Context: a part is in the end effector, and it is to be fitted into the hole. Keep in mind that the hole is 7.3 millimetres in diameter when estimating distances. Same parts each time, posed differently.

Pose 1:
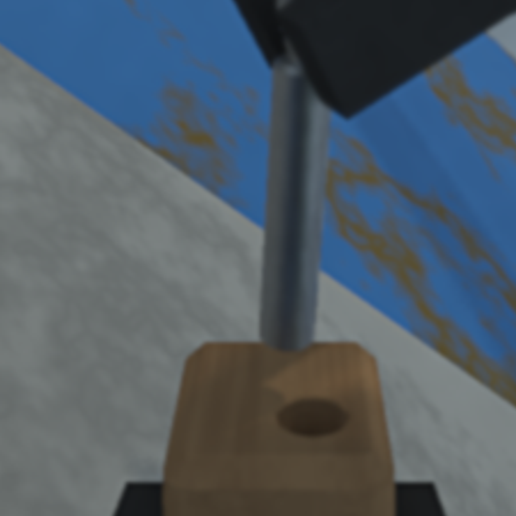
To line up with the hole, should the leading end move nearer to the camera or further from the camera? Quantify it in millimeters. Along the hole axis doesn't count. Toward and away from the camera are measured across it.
Nearer, 4.4 mm
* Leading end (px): [286, 338]

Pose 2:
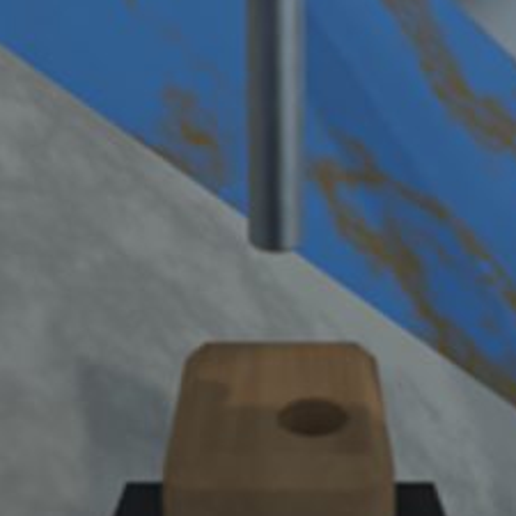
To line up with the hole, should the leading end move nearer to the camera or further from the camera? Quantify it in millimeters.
Nearer, 7.4 mm
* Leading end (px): [275, 244]

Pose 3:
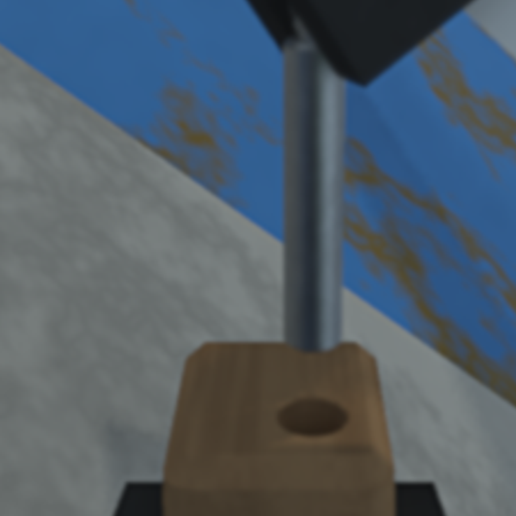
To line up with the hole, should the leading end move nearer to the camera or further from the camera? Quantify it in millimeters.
0.0 mm
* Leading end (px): [312, 341]

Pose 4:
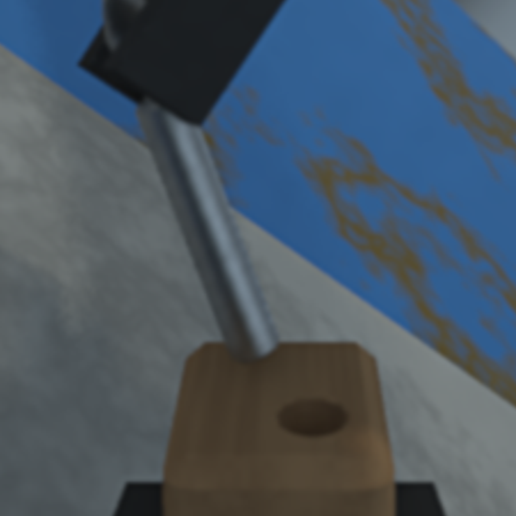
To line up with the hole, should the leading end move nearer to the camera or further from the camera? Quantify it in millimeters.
Nearer, 11.2 mm
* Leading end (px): [256, 351]

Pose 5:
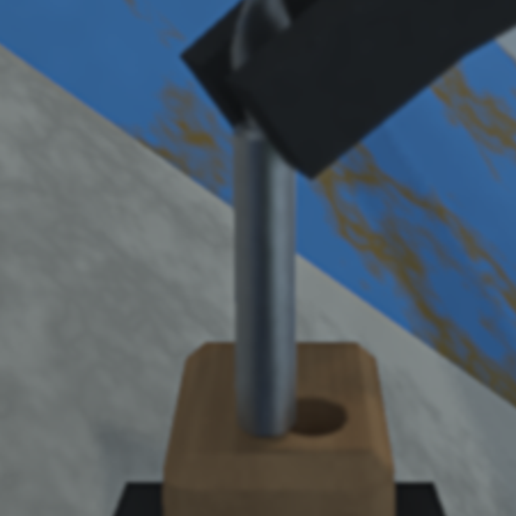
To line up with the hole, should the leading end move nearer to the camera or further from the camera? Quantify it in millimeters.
Further, 2.4 mm
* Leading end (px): [265, 424]

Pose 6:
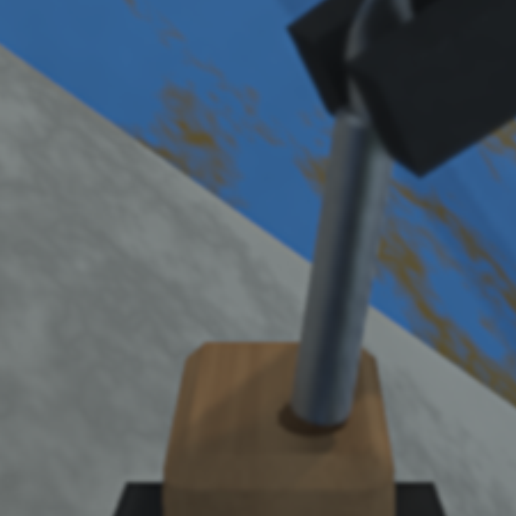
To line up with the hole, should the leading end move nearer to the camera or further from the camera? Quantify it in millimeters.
Further, 3.9 mm
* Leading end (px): [319, 410]

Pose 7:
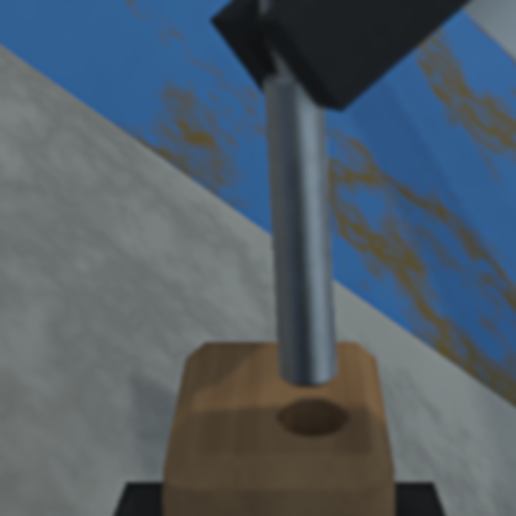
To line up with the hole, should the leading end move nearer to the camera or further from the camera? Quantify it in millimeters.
0.0 mm
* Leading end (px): [308, 377]

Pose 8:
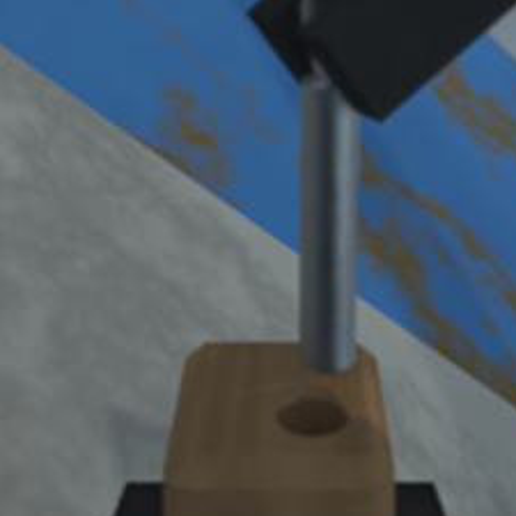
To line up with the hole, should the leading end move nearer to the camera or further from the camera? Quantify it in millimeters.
Nearer, 4.2 mm
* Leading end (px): [327, 362]
